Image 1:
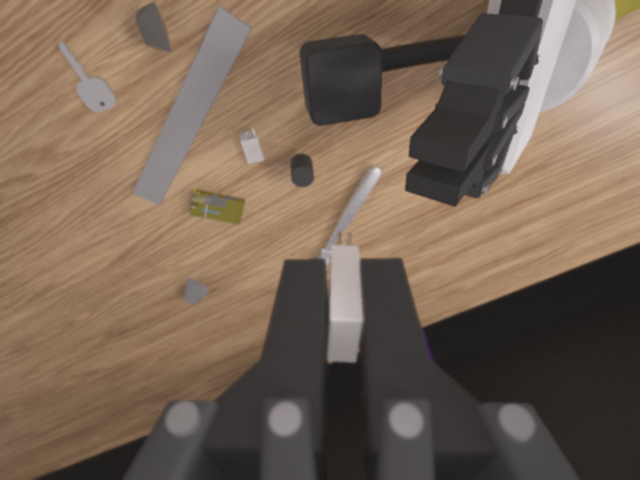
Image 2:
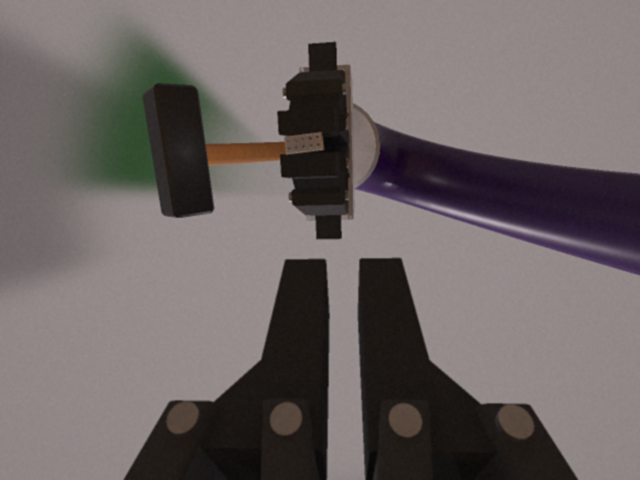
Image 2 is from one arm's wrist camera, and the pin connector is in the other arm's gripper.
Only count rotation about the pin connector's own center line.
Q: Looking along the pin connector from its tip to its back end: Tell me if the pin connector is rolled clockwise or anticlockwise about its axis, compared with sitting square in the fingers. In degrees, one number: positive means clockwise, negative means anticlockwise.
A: -5

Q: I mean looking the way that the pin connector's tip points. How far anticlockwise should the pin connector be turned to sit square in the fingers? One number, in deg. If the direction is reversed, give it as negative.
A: +5

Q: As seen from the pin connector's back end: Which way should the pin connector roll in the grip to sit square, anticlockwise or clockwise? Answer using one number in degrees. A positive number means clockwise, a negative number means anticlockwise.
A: -5

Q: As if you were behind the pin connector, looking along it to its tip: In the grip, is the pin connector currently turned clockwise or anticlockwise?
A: Clockwise
